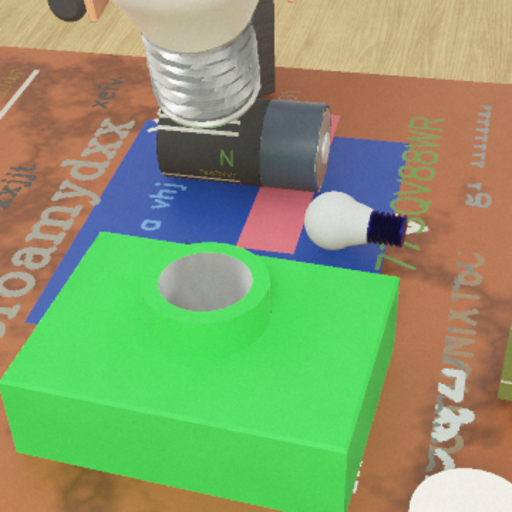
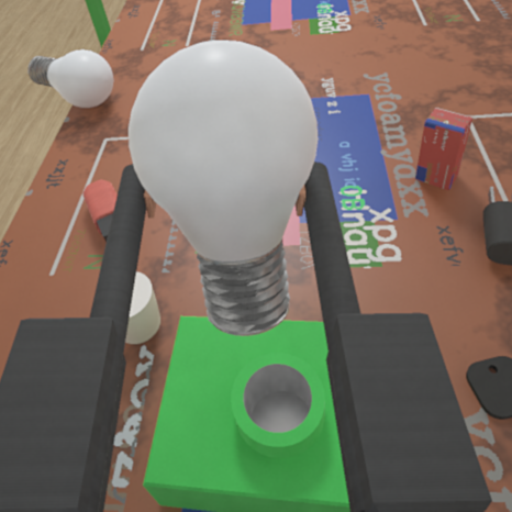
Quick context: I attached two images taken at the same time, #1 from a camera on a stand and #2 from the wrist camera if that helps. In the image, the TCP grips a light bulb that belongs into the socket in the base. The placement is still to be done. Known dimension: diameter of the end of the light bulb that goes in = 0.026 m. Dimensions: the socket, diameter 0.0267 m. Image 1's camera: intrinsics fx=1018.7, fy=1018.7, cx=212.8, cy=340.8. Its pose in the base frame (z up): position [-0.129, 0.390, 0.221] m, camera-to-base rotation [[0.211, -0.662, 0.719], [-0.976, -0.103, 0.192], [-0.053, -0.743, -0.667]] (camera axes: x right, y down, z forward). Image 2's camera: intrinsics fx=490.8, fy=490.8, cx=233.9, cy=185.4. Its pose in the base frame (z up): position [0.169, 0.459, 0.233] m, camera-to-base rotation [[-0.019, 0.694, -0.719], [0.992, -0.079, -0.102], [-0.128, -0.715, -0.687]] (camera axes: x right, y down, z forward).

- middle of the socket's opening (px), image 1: [205, 281]
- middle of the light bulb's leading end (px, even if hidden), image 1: [207, 89]
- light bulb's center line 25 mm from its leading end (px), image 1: [195, 11]
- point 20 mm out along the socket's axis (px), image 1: [200, 222]
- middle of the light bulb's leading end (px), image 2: [248, 309]
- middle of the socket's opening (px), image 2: [277, 396]
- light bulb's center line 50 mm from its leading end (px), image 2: [226, 158]
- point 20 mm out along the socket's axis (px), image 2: [273, 373]
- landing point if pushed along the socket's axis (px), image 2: [265, 393]
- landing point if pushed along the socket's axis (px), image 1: [219, 285]
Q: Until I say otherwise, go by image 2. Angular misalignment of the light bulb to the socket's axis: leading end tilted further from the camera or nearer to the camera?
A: nearer
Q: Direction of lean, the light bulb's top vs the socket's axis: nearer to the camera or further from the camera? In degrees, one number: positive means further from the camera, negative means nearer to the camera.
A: +20
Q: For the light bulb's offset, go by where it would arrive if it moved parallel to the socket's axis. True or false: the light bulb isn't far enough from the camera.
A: False
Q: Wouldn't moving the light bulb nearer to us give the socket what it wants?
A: Yes
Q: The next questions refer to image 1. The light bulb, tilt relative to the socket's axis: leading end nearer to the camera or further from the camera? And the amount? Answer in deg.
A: further, 20°
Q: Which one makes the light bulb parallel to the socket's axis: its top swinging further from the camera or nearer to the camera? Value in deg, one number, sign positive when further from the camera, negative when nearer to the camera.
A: +20
